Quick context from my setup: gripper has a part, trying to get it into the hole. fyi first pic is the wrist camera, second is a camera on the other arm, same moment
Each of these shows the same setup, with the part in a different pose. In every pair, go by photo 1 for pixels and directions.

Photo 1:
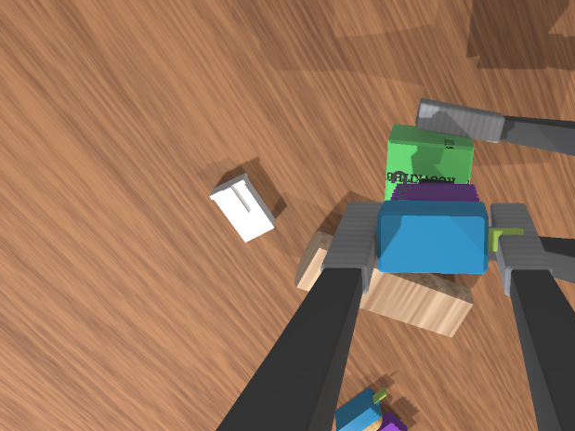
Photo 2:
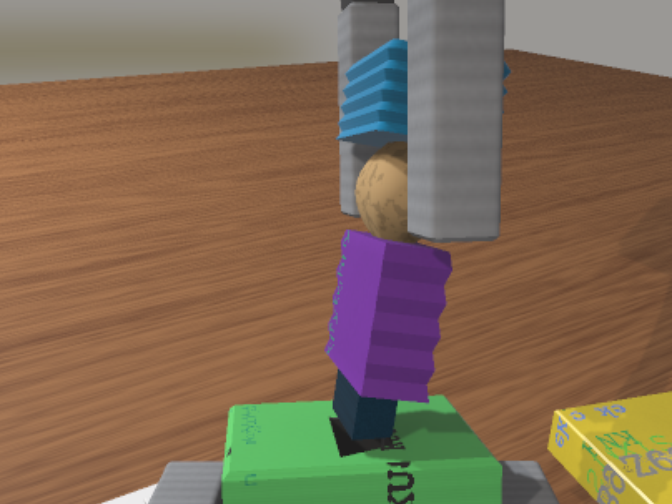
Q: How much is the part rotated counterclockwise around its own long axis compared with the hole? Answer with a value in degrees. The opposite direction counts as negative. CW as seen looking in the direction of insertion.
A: +5
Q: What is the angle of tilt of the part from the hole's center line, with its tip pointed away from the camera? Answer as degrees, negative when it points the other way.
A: +10

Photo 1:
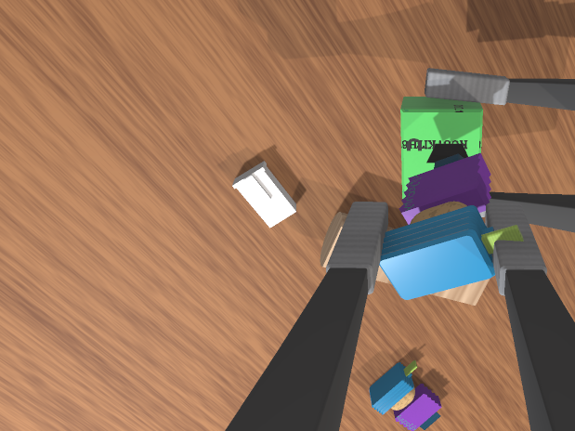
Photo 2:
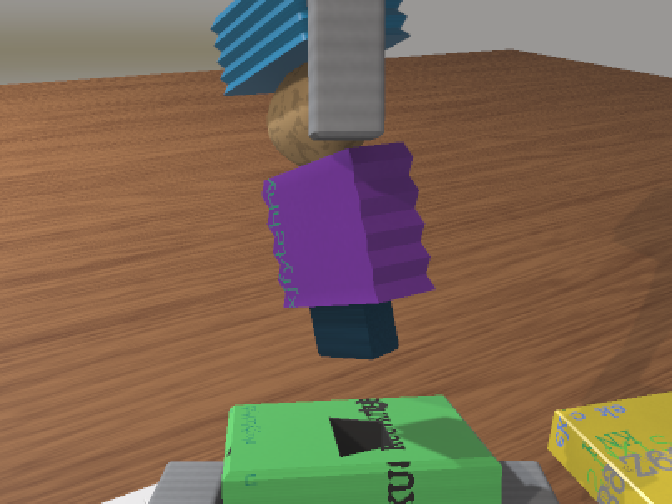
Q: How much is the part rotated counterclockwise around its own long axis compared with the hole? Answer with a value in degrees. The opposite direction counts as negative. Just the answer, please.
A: +25
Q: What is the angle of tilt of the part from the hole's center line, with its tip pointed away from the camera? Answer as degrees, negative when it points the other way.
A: -8

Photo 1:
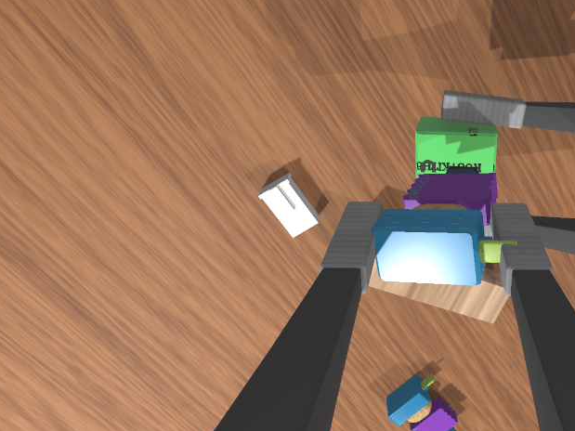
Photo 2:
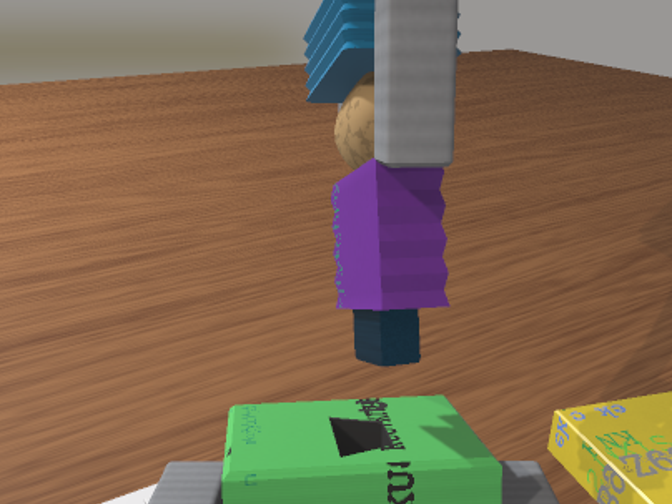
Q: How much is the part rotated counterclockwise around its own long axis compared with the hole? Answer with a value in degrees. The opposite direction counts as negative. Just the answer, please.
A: +7
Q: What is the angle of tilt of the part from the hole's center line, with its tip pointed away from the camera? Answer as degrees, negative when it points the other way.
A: -1

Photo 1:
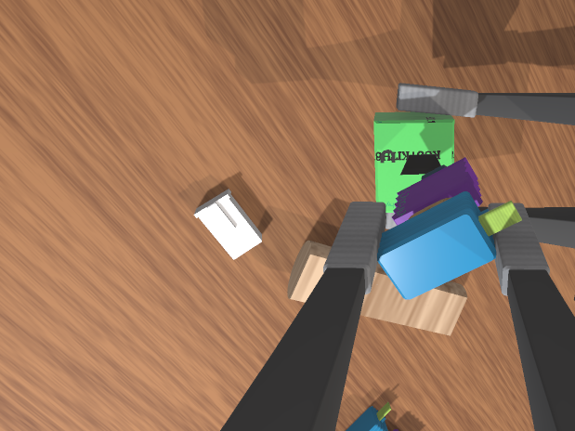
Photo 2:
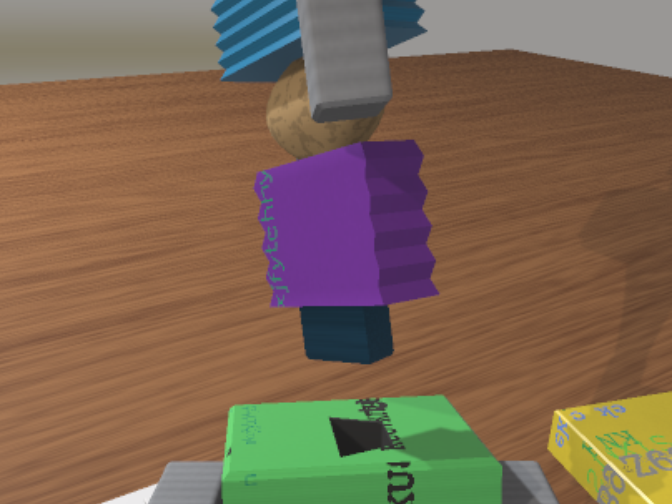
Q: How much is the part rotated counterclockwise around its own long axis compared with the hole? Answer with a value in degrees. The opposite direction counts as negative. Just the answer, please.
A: +30
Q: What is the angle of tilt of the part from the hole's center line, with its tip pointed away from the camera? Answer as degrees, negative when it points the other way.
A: -4
